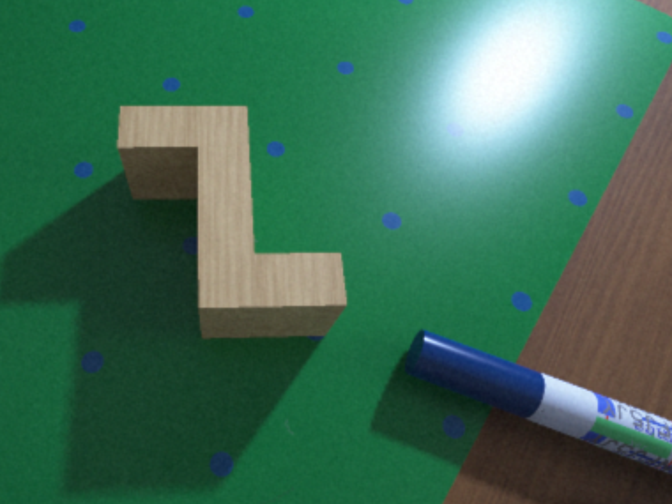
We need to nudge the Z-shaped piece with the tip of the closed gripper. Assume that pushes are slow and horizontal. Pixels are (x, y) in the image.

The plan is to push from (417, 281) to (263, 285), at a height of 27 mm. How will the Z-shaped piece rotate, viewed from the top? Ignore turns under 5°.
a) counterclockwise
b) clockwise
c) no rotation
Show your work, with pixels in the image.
In the image, it goes mostly left.
The center of mass is at (224, 222). Projected to the push's height, it's at (224, 209).
The push's line passes below the center of mass.
Pushing left, below the center of mass, turns it clockwise.
Answer: b
